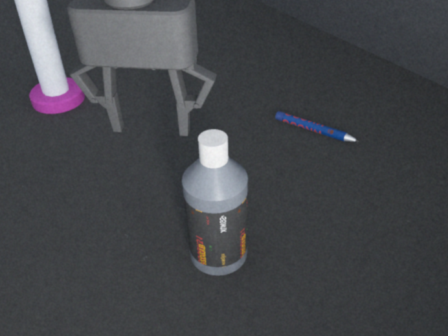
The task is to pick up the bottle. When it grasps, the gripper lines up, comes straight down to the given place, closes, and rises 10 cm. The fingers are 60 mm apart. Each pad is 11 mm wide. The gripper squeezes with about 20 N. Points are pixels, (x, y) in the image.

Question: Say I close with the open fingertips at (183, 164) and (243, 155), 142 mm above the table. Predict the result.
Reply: It's held firmly, and lifts cleanly.
